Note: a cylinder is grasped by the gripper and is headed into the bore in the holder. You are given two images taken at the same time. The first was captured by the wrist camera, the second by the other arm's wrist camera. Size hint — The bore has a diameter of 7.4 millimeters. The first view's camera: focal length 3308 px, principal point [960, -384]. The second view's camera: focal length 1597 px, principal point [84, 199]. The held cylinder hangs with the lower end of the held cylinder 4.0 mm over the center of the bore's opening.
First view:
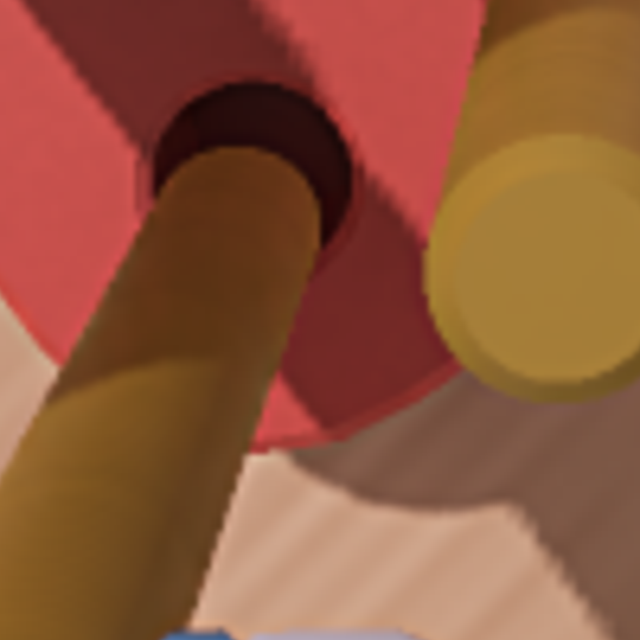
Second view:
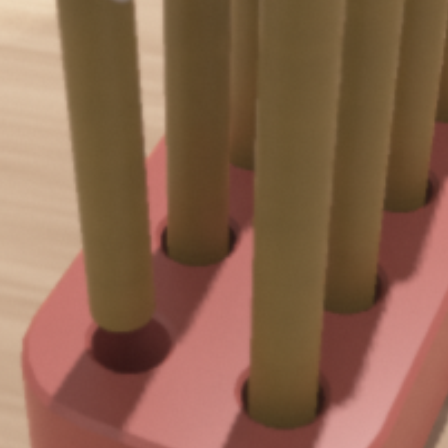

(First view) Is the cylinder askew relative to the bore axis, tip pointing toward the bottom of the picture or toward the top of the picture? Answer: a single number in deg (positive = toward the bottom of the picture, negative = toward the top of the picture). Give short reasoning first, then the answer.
Tip at [238, 224]
30 mm back along its center line: [113, 504]
If it were straight, that would be at [111, 472]
The difference has a component of 32.3 px toward the bottom of the picture
At about 37.11 px/mm, that's 32.3 / 37.11 = 0.9 mm
Its tail end leans asin(0.9 / 30) = 2° that way, so its tip points toward the top of the picture
Answer: -2
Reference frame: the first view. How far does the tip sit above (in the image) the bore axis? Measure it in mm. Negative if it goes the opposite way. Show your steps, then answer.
Tip at [238, 224], bore at [250, 183]
Gap along the axis ≈ 4.0 mm
Pushed straight in, it lands at [250, 200]
Its miss has a component of 17.4 px toward the bottom of the picture
Scale that way ≈ 26.93 px/mm
Offset = 17.4 / 26.93 = 0.6 mm
Answer: -0.6
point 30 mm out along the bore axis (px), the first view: [133, 407]
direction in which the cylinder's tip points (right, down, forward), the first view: [-0.11, -0.07, 0.99]
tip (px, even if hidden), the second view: [122, 311]
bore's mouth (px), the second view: [130, 339]
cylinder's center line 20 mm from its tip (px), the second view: [107, 144]
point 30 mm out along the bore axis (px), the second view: [118, 80]
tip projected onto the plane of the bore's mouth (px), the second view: [124, 342]
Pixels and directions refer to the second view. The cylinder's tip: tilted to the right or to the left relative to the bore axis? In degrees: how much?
1 degree right
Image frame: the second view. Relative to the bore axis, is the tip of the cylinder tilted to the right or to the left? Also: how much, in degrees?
1 degree right
